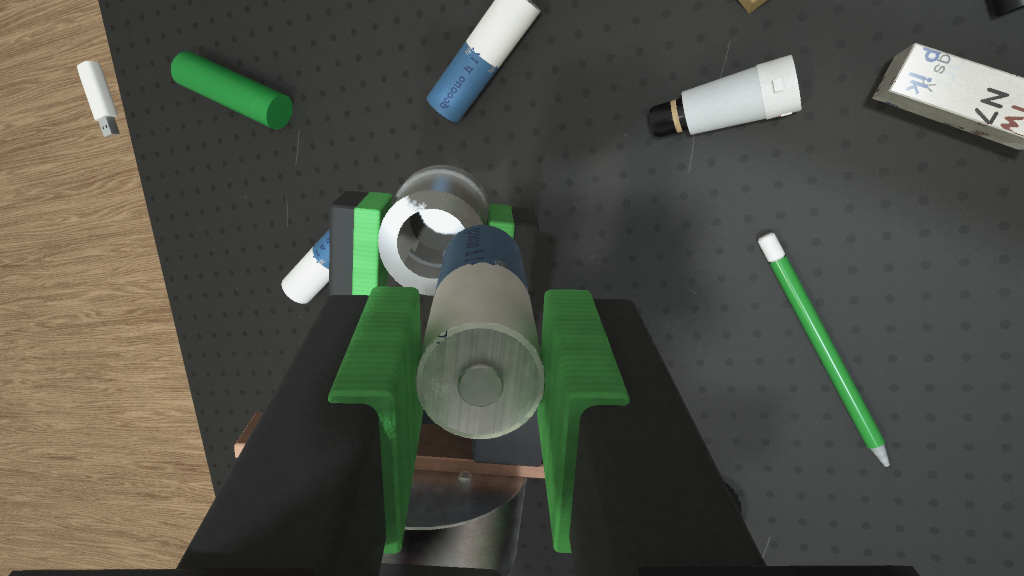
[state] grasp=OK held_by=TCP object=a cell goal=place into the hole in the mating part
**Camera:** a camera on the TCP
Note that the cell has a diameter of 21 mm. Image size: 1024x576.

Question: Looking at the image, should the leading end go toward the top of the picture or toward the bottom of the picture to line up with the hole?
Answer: down

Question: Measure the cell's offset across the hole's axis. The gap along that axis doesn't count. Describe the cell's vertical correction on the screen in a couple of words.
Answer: Move it down

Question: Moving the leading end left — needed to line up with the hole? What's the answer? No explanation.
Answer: yes
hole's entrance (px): (432, 244)
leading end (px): (482, 263)
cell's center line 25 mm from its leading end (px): (482, 293)
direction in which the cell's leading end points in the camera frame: [-0.04, -0.31, 0.95]
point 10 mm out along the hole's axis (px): (430, 252)
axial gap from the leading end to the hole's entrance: 27 mm
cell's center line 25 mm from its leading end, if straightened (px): (482, 293)
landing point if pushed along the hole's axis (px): (483, 238)
